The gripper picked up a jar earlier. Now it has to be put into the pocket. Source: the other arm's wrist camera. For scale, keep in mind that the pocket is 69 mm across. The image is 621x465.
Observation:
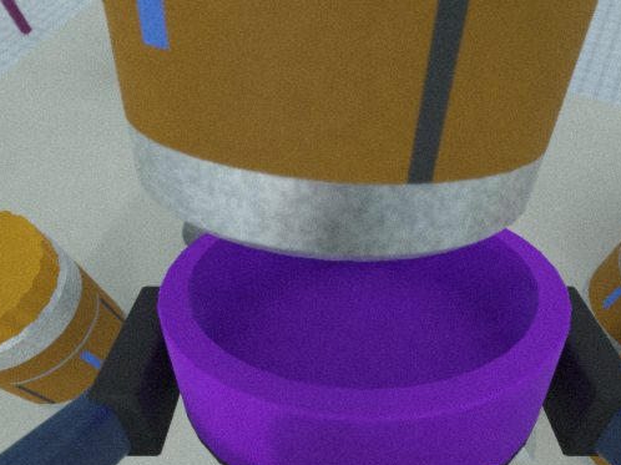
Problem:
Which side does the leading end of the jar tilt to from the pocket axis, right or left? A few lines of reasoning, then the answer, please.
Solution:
Leading end at [334, 170]
20 mm back along its center line: [344, 41]
If it were straight, that would be at [333, 40]
The difference has a component of 10.9 px right
At about 6.61 px/mm, that's 10.9 / 6.61 = 1.6 mm
Its rear end leans asin(1.6 / 20) = 5° that way, so its leading end points left
Final answer: left
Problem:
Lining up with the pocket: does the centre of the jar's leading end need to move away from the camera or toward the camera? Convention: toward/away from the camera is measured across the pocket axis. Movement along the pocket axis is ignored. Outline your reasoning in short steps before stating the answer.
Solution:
Leading end at [334, 170], pocket at [359, 267]
Gap along the axis ≈ 20.9 mm
Pushed straight in, it lands at [335, 271]
Its miss has a component of 4.6 px toward the camera
Scale that way ≈ 2.51 px/mm
Offset = 4.6 / 2.51 = 1.8 mm
Final answer: away
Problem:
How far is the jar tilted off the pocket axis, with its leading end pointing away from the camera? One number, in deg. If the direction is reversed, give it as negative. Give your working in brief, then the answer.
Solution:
If it were straight, the jar would be seen about 71° from end-on
It's seen about 70° from end-on
Its rear end leans 71 - 70 = 1° toward the camera, so its leading end points away from the camera
Final answer: 1
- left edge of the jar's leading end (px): [162, 157]
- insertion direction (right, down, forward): [0.01, 0.82, 0.57]
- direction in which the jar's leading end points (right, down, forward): [-0.07, 0.80, 0.59]
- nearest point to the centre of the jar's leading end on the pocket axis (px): [362, 166]
